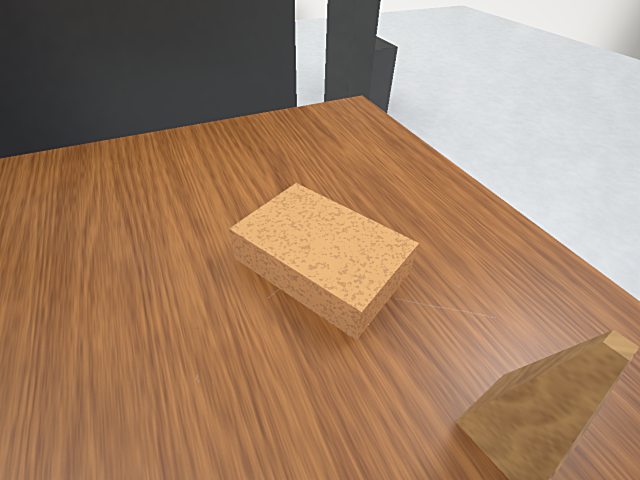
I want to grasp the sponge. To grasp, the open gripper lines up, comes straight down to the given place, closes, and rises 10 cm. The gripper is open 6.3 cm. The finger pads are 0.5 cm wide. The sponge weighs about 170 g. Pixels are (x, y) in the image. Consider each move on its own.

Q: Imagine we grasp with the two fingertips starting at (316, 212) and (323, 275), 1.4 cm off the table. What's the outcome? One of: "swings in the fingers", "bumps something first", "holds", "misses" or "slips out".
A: bumps something first

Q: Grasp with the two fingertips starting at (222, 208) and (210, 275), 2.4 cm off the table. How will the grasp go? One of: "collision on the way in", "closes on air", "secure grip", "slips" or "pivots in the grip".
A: closes on air
